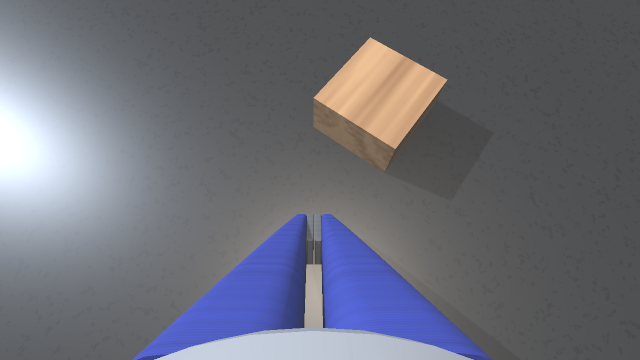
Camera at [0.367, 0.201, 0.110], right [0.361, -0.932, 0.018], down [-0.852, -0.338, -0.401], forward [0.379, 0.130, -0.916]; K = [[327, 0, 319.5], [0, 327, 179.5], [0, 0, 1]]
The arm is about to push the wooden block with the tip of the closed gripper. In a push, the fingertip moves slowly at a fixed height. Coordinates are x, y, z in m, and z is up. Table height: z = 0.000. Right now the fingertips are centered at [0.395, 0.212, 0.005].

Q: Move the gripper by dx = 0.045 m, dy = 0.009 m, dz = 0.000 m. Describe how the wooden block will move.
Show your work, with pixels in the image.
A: The push goes from [314, 225] to [335, 111].
In the image, it goes mostly up.
The center of mass is at [377, 104]. Projected to the push's height, it's at [375, 110].
The push's line passes left of the center of mass.
Pushing up, left of the center of mass, turns it clockwise.
Answer: It slides, and turns clockwise by about 25° (seen from above).

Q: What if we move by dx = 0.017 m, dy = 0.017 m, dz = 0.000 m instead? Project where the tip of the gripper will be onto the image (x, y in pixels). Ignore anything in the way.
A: [286, 164]
